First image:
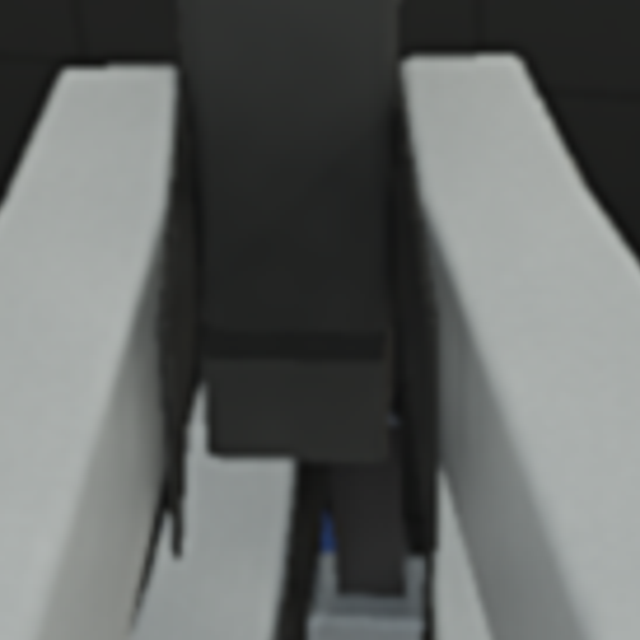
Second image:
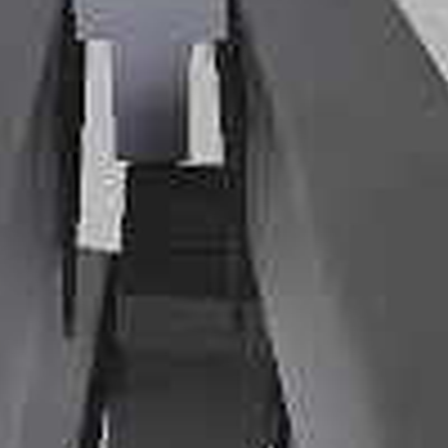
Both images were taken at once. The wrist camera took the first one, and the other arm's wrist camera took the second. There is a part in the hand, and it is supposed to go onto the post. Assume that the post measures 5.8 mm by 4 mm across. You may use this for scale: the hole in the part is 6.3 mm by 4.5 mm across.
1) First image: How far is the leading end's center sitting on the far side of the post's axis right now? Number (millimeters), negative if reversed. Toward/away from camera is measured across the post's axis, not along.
-5.2
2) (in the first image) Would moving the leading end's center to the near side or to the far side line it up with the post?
Far side
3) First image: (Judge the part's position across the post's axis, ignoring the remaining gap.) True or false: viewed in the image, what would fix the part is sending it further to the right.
True
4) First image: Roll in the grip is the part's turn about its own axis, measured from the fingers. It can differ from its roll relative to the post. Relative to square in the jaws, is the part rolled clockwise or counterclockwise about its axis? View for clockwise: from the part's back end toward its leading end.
Clockwise
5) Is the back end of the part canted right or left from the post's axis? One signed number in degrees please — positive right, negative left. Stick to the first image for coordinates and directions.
1.7
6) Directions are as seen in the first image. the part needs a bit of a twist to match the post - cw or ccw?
cw
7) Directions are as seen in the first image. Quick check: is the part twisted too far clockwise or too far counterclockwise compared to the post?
counterclockwise
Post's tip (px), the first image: (364, 399)
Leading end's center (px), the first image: (300, 413)
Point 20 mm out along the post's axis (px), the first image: (353, 185)
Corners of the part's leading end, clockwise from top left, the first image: (220, 365), (389, 369), (386, 465), (204, 461)
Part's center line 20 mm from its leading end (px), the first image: (293, 190)
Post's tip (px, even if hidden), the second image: (152, 143)
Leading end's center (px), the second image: (208, 228)
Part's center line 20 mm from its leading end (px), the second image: (197, 344)
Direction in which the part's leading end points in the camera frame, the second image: [0.02, -0.69, -0.73]
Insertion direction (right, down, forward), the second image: [-0.01, -0.69, -0.72]
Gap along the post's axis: 3.0 mm
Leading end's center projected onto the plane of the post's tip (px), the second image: (209, 208)
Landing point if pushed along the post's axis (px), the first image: (302, 444)
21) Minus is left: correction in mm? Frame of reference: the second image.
-4.5 mm
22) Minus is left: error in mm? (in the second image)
4.5 mm
